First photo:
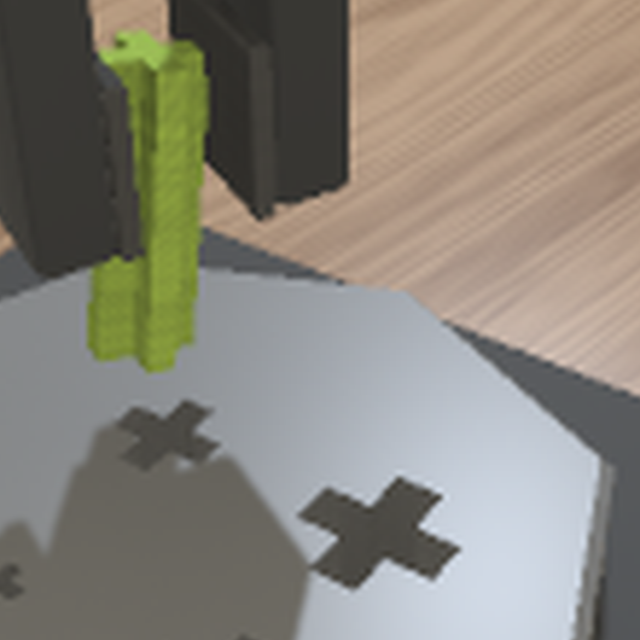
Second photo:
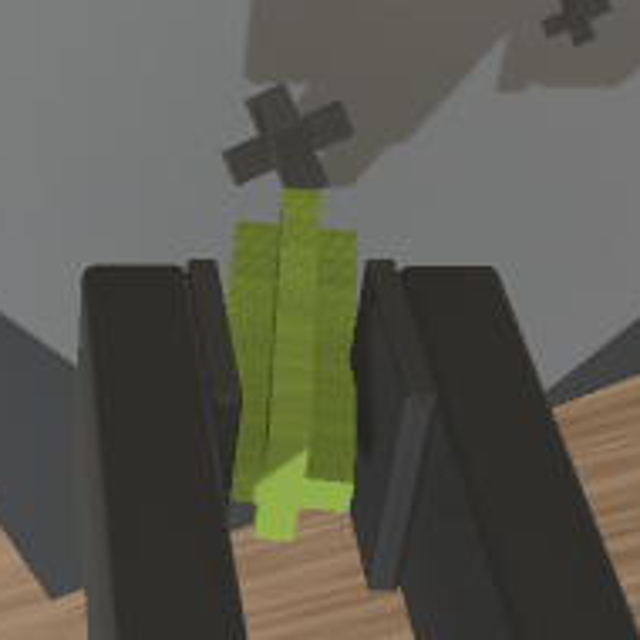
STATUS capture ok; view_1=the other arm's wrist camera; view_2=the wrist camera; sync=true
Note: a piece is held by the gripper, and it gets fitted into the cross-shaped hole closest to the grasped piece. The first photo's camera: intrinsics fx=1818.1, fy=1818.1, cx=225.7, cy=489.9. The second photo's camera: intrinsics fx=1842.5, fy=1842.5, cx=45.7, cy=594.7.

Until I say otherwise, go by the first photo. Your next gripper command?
Swing the piece's tail end 7° left and 8° to the near side, pivoting on its leading end. Roll it 28° counterclockwise, as seen from its tail end. Move the piece 0.18 cm right and 0.48 cm to the near side. Then guide it straight in.
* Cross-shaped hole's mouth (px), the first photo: (166, 434)
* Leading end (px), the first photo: (141, 346)
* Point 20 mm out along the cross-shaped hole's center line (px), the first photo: (152, 287)
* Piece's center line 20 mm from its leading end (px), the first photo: (146, 177)
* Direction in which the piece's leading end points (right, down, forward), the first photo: [-0.05, 0.82, 0.56]
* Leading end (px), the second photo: (294, 240)
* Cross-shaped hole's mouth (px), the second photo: (287, 143)
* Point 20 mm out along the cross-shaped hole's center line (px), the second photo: (318, 259)
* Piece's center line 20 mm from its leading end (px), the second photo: (287, 381)
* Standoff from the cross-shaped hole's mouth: 0.88 cm
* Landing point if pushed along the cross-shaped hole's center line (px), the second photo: (282, 191)
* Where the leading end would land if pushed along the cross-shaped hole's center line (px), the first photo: (147, 408)

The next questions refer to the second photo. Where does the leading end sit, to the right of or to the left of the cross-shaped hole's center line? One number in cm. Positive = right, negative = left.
-0.16

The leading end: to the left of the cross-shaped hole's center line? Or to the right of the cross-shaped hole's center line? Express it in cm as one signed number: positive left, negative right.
0.16

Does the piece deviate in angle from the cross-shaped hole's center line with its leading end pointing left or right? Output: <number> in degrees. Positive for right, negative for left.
10

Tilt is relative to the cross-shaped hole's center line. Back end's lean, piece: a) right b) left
b

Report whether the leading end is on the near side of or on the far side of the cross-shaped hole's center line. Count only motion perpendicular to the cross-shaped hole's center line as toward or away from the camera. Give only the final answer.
Far side

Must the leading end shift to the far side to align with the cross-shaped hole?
No
